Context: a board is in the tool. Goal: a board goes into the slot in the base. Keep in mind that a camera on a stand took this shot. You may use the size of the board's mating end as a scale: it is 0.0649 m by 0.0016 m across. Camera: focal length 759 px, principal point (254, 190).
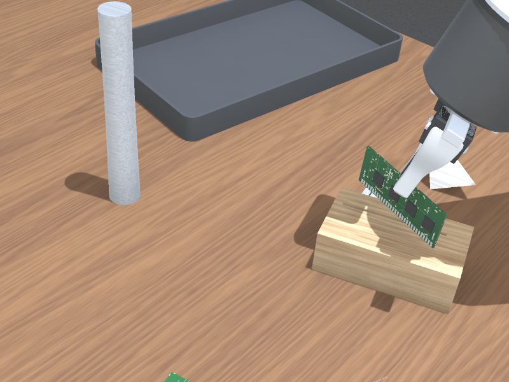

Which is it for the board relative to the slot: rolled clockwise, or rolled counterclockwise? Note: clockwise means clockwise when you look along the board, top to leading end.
Clockwise

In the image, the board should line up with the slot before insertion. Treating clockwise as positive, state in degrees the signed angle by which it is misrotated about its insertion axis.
+30°

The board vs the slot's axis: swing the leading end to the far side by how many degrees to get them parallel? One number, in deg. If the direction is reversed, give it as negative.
-8

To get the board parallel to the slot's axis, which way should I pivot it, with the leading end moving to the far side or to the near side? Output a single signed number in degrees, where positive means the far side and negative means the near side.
-8

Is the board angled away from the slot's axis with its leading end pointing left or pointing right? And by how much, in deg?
Left, 3 deg

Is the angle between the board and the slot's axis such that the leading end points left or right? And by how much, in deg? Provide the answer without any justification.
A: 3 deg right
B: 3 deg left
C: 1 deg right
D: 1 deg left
B

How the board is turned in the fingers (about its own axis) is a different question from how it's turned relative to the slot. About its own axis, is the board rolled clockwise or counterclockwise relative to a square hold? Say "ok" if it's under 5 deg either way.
Clockwise
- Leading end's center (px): (395, 212)
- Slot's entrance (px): (393, 219)
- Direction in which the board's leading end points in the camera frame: [-0.07, 0.67, 0.74]
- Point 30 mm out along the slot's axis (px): (403, 180)
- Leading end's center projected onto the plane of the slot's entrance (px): (393, 218)
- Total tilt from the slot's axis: 9 deg
